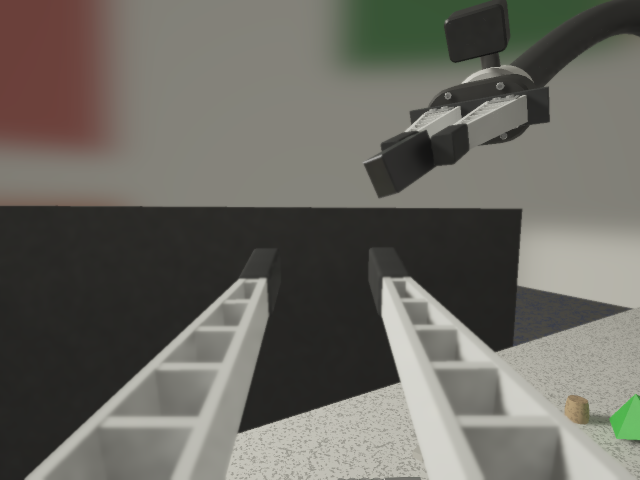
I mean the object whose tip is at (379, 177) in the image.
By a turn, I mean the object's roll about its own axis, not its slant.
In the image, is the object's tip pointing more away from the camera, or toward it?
Toward

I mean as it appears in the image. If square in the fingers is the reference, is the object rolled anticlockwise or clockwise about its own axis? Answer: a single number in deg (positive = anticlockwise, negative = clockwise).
+15

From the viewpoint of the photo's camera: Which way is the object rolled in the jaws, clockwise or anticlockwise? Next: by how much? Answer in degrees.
Anticlockwise, 15°
